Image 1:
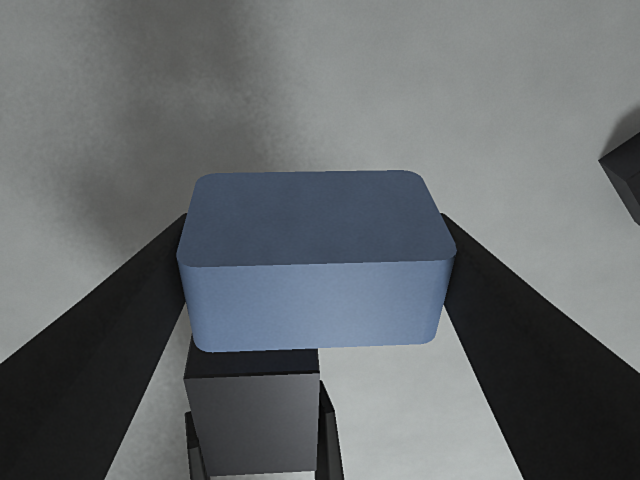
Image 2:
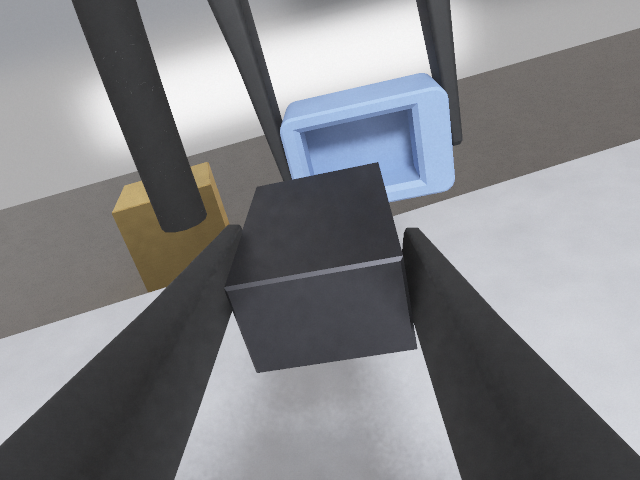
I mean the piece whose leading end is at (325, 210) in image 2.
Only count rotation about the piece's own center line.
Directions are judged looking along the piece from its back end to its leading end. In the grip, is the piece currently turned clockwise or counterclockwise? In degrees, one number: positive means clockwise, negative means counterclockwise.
-13
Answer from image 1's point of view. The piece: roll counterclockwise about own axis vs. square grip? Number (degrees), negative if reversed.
-13
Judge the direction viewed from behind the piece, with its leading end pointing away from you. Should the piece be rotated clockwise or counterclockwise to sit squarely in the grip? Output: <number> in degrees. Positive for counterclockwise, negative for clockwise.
-13
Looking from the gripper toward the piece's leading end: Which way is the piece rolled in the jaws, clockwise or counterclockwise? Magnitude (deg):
13° counterclockwise
